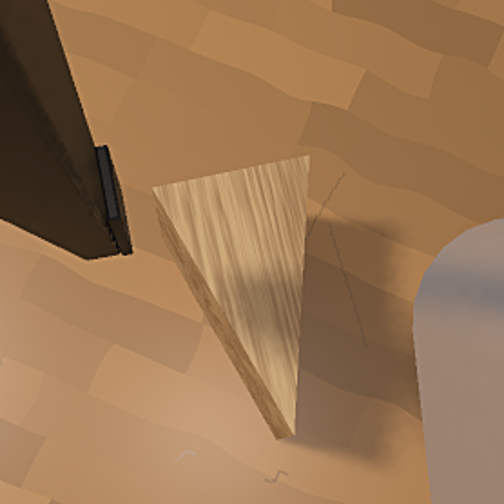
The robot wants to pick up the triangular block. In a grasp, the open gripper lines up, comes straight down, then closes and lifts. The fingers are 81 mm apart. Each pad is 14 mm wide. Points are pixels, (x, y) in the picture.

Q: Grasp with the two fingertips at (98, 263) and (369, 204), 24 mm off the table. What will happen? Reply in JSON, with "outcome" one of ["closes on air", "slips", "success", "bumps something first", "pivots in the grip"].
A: {"outcome": "success"}
